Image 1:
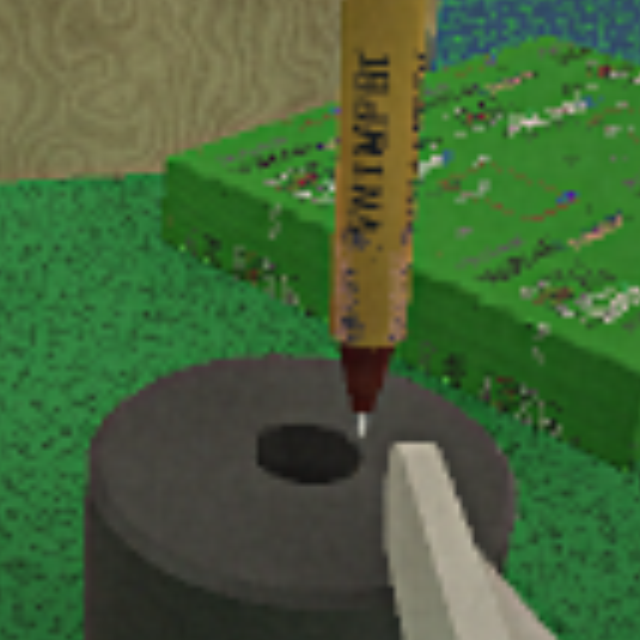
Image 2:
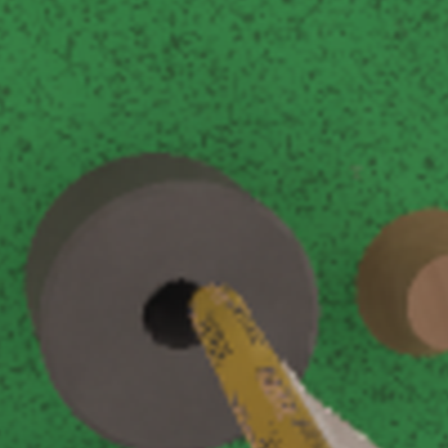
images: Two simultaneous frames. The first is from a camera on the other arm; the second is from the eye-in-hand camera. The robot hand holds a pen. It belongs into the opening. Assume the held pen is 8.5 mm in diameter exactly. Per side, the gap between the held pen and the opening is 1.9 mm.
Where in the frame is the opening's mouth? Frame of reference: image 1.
(307, 451)

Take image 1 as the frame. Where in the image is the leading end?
(360, 433)

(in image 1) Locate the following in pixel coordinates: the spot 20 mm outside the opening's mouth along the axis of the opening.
(325, 295)

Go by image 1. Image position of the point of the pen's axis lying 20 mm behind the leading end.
(370, 275)

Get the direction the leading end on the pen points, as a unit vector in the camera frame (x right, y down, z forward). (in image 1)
[0.01, 0.90, 0.44]

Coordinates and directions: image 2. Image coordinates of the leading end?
(204, 288)

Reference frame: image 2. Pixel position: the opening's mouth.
(179, 315)

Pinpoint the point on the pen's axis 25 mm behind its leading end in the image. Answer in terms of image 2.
(227, 329)

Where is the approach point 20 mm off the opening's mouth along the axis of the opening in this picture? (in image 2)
(202, 348)

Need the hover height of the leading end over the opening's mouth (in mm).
1.4 mm

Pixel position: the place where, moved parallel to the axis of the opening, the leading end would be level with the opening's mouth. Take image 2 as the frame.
(203, 286)

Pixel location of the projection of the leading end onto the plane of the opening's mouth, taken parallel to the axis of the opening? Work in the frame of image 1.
(359, 443)

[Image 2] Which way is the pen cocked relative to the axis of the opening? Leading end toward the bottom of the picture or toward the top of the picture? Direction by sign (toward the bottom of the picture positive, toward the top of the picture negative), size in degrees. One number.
-0.7

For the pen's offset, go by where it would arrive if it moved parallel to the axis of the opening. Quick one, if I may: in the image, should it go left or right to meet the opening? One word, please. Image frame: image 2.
left

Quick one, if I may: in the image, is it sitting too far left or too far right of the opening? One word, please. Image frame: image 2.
right

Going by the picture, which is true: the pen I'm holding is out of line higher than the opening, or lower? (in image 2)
higher

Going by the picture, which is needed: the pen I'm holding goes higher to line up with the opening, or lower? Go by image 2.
lower

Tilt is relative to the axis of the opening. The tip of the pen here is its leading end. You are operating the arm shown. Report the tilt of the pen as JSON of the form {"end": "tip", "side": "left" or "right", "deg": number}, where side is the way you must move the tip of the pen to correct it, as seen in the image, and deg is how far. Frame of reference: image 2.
{"end": "tip", "side": "left", "deg": 3.3}
